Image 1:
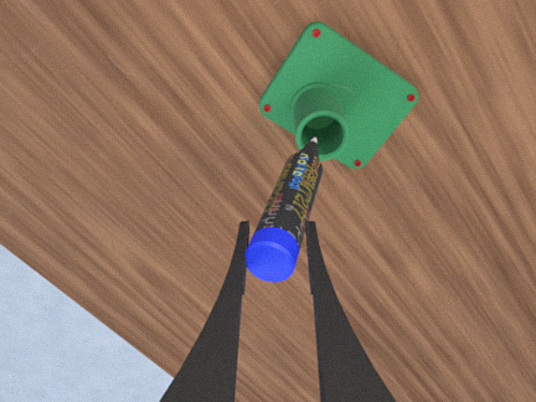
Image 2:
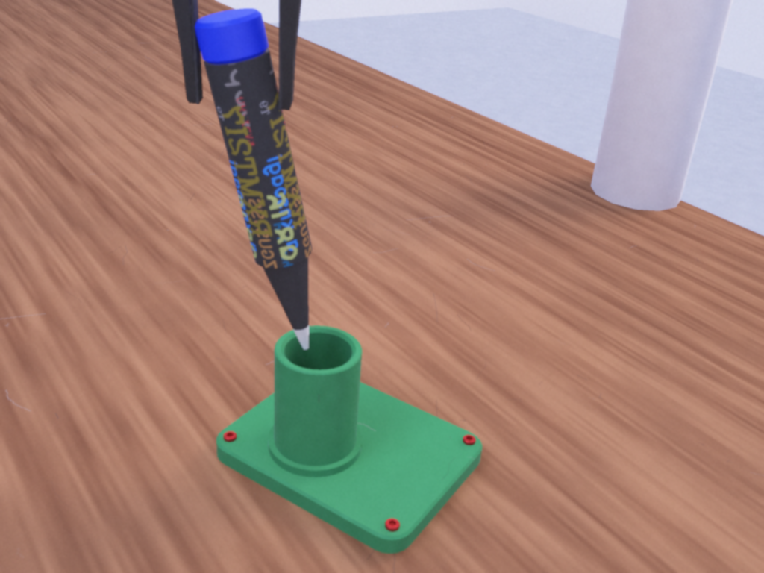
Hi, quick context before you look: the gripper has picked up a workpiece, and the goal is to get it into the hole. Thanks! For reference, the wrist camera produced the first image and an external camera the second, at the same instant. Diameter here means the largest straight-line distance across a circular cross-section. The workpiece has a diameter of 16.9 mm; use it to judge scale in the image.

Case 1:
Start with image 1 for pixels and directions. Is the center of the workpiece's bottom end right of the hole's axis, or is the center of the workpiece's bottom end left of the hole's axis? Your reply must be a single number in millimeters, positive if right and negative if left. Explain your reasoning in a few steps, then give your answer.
Leading end at [315, 138], hole at [322, 136]
Gap along the axis ≈ 0.3 mm
Pushed straight in, it lands at [314, 138]
Its miss has a component of 8.0 px left
Scale that way ≈ 2.01 px/mm
Offset = 8.0 / 2.01 = 4.0 mm
Answer: -4.0
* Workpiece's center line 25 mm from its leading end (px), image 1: [306, 161]
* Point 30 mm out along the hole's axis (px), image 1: [328, 164]
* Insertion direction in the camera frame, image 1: [0.00, -0.53, 0.85]
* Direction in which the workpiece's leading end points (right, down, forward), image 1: [0.22, -0.52, 0.83]
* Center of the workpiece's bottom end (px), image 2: [305, 348]
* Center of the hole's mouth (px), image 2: [318, 348]
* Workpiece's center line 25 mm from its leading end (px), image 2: [289, 278]
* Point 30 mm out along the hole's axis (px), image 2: [321, 262]
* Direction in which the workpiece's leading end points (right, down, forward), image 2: [0.15, 0.86, 0.49]
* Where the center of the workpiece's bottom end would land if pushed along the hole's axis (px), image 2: [305, 348]
